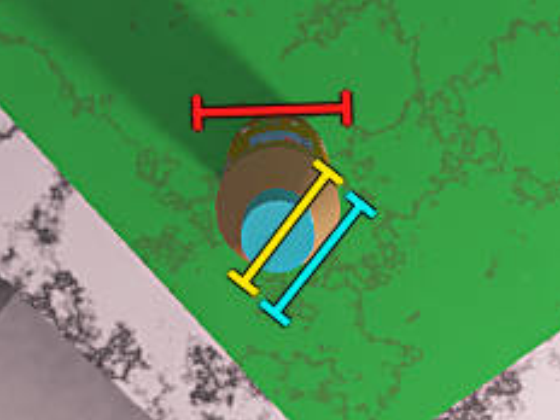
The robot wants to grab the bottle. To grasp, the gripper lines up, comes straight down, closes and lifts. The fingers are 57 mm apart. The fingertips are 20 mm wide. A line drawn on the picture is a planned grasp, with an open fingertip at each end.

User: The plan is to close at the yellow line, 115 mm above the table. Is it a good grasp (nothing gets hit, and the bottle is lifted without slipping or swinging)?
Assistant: Yes.
